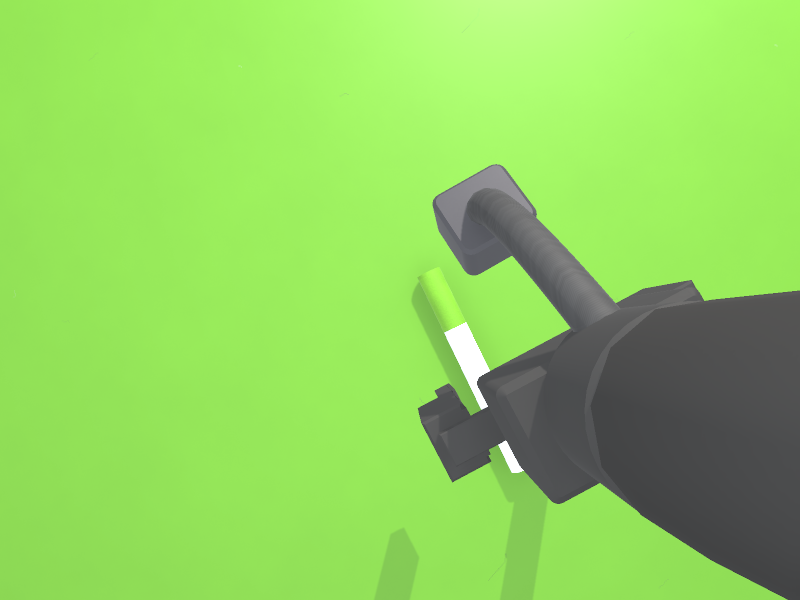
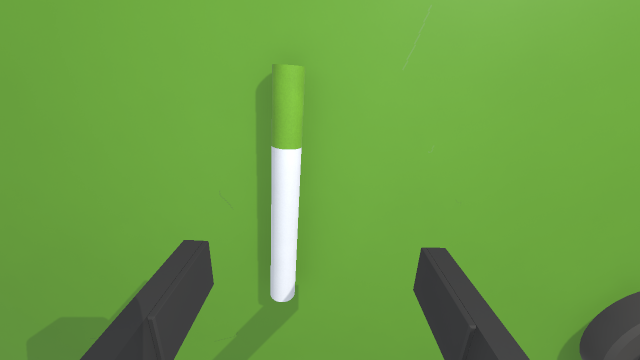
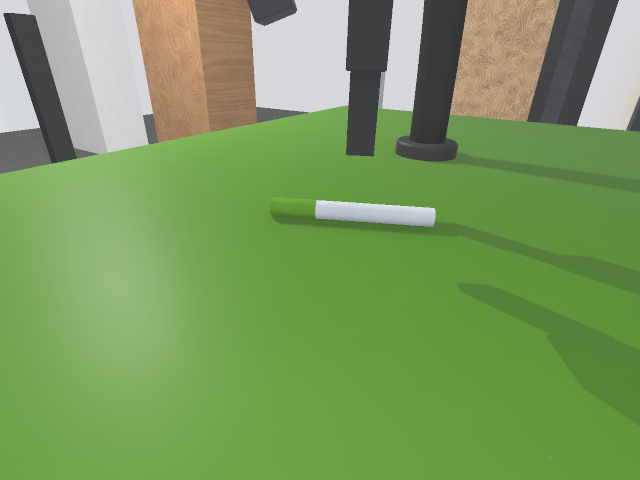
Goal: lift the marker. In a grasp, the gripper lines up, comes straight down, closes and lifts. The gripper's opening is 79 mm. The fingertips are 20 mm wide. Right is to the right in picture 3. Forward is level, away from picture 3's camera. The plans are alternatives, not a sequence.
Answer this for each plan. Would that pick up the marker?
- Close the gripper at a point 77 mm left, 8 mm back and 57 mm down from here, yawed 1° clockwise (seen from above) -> Yes
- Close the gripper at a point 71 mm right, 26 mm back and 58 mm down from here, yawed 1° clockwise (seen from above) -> Yes
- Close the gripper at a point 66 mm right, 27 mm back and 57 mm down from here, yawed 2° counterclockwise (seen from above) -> Yes
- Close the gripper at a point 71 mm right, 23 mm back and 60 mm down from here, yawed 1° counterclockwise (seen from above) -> Yes
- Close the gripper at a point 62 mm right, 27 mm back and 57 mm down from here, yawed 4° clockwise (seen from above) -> Yes
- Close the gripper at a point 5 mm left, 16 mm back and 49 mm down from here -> No
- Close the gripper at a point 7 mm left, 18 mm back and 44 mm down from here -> No
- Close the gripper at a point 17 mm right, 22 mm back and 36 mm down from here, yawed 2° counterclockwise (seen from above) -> No
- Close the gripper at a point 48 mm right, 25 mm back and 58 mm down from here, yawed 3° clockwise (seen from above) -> Yes
